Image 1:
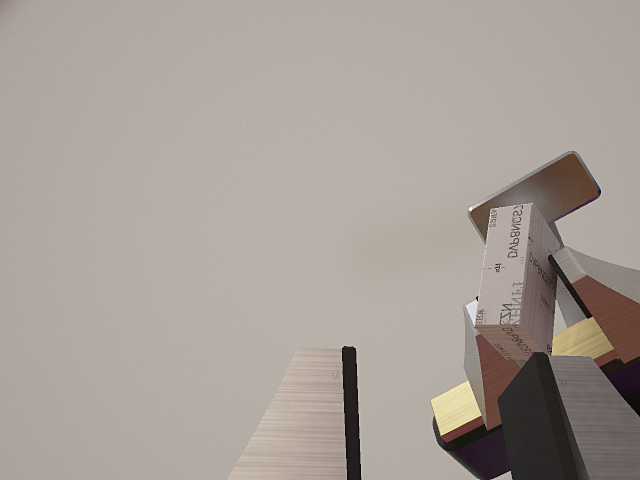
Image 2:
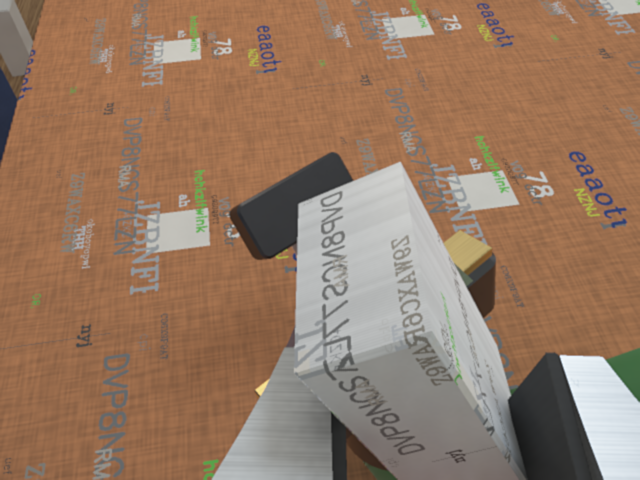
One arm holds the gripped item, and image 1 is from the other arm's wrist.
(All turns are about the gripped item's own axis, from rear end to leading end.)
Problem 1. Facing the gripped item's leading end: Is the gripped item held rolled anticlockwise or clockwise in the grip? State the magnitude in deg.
clockwise, 31 deg
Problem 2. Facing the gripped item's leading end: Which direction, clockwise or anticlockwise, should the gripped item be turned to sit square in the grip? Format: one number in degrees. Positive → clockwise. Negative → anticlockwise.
-31
